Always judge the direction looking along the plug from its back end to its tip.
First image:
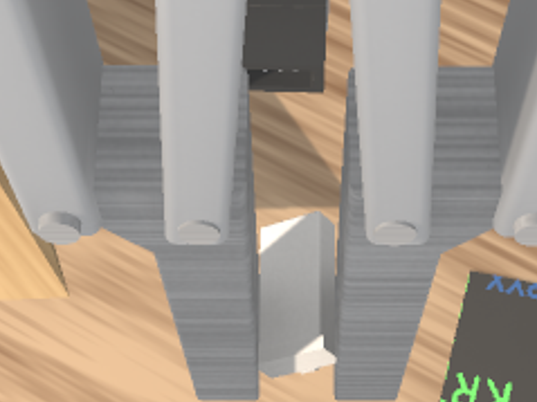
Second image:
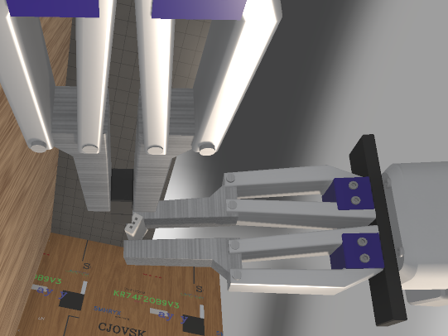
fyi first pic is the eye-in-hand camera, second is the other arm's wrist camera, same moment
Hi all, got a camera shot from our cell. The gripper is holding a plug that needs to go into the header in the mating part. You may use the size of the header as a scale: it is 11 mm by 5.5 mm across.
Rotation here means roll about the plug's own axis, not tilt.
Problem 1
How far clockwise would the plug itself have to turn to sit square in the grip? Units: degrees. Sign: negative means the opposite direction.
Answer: 31
